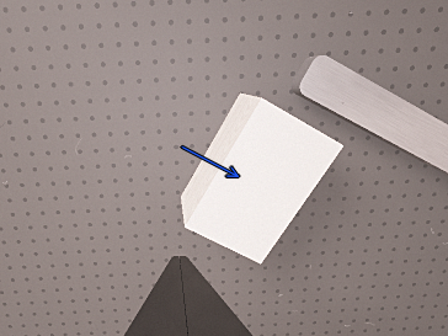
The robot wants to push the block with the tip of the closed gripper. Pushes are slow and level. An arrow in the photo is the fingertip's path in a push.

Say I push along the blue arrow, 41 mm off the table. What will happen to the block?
It slides along with almost no turn.
